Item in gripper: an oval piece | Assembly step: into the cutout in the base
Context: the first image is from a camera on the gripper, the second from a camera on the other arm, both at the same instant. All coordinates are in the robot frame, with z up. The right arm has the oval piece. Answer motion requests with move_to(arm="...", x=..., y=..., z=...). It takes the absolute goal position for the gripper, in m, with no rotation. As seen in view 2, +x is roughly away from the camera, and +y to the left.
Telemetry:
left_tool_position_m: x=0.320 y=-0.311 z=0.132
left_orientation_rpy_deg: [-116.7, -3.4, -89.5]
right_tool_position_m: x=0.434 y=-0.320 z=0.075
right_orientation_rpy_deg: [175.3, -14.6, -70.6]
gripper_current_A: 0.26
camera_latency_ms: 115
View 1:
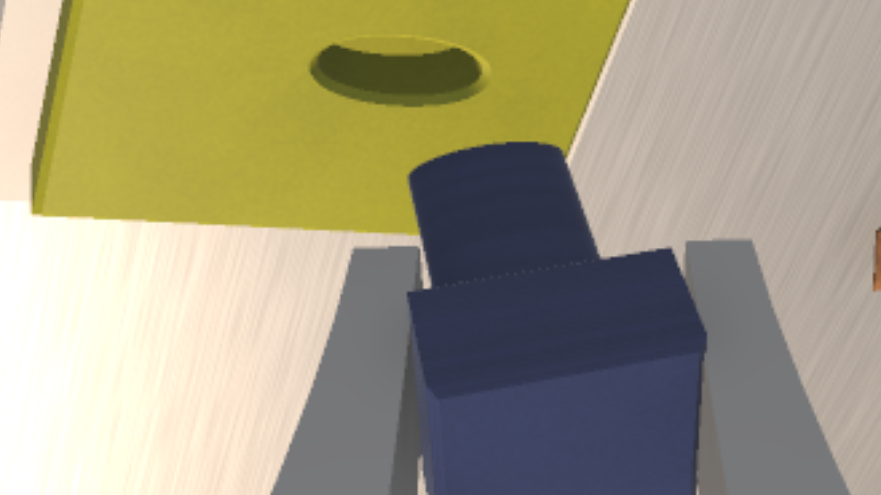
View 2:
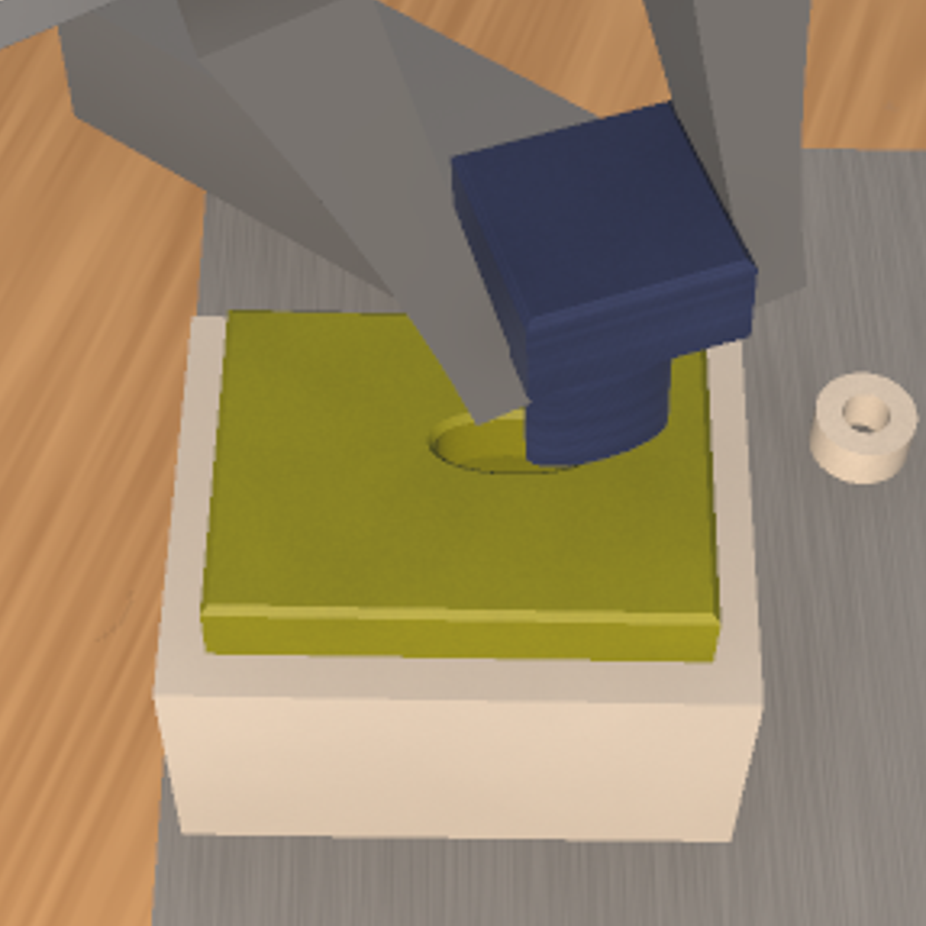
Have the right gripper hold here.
move_to(arm="right", x=0.434, y=-0.320, z=0.075)
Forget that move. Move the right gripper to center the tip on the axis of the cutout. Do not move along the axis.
move_to(arm="right", x=0.440, y=-0.310, z=0.075)
